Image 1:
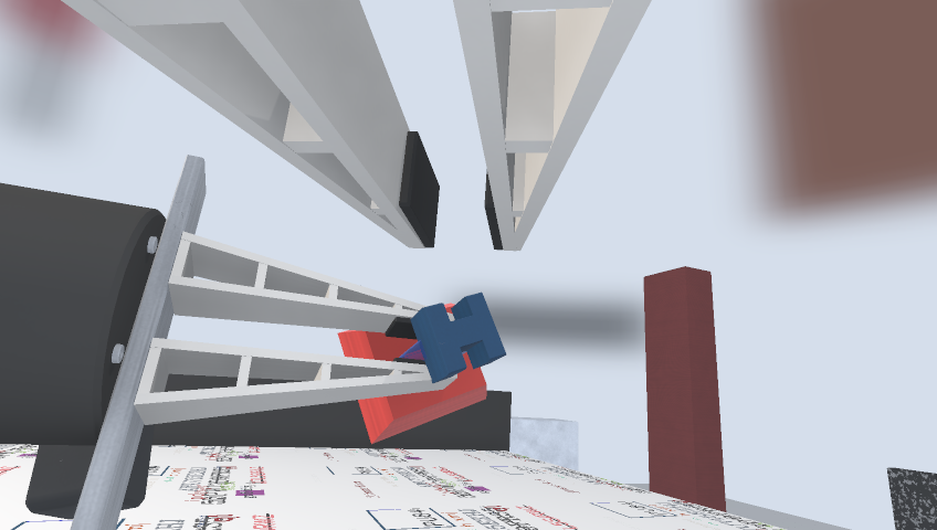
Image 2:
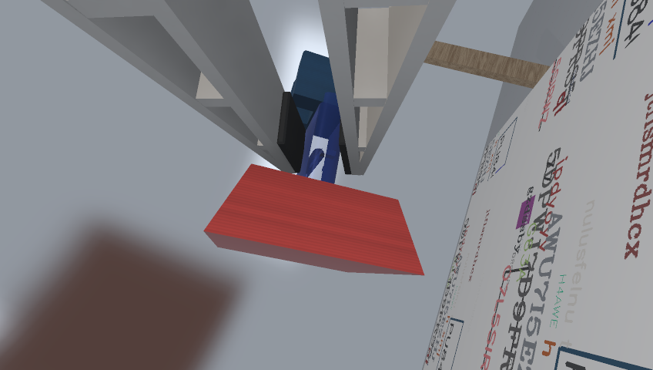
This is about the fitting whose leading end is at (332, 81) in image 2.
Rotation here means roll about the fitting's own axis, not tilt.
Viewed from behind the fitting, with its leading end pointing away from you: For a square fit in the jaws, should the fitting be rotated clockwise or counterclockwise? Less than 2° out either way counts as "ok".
counterclockwise
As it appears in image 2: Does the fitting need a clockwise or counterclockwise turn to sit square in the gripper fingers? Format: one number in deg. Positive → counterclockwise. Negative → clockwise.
+22
